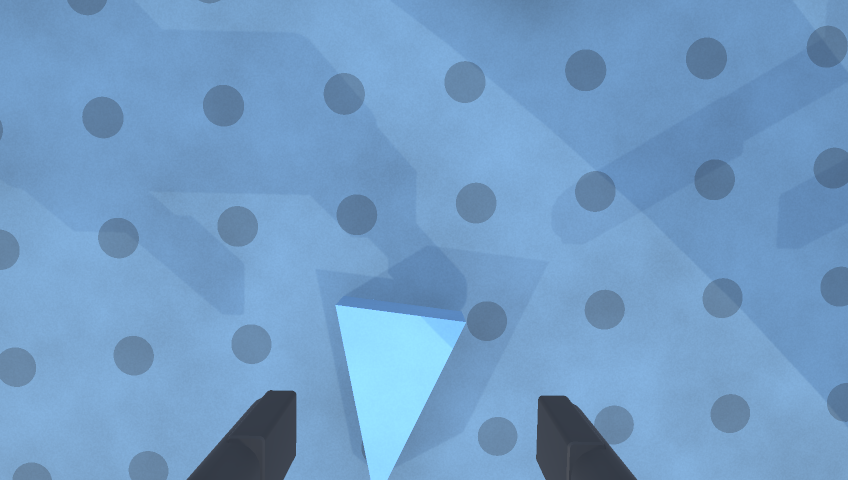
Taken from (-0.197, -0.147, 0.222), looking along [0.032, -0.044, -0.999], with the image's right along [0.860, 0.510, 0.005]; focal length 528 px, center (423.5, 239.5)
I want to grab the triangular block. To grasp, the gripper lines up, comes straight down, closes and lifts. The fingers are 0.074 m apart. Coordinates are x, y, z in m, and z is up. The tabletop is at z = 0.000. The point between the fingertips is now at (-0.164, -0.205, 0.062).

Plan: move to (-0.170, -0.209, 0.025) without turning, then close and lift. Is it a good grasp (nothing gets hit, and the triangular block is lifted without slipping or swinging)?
No.
